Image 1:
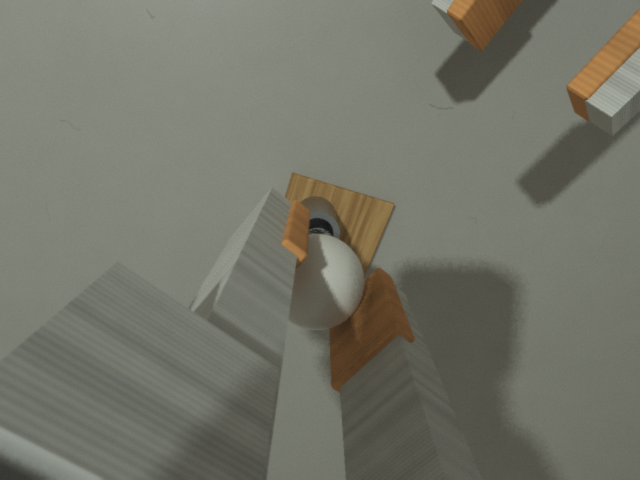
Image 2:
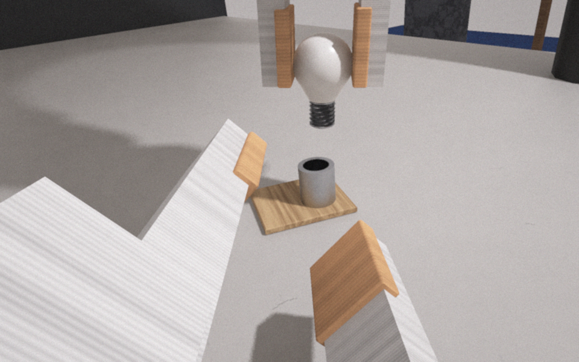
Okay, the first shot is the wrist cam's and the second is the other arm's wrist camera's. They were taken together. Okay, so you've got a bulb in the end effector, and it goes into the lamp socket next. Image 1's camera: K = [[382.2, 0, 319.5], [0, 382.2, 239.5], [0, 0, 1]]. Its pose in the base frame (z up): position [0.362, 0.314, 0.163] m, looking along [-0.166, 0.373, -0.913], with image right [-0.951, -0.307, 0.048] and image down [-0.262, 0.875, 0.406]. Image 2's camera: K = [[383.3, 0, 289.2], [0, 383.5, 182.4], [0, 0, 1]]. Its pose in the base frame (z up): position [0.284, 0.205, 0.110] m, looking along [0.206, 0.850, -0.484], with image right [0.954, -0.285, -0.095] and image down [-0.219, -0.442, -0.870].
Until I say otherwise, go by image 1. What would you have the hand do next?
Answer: Tilt the bulb's back end 2 deg to the right and 3 deg away from the viewer, pivoting on its leading end. Move the bulb 6 mm away from the viewer. Then guide it straight in.
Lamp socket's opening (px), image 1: (316, 233)
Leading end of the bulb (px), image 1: (317, 243)
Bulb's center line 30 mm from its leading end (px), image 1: (316, 286)
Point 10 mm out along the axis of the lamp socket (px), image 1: (317, 244)
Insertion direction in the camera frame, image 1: [-0.05, -0.41, 0.91]
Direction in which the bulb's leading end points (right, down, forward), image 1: [0.00, -0.37, 0.93]
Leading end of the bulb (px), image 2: (322, 124)
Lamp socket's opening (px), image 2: (315, 164)
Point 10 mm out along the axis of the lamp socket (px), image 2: (314, 146)
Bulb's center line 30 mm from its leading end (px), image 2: (322, 57)
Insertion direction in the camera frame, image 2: [0.10, 0.87, 0.48]
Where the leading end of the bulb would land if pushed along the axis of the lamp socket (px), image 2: (324, 168)
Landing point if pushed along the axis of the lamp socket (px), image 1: (314, 219)
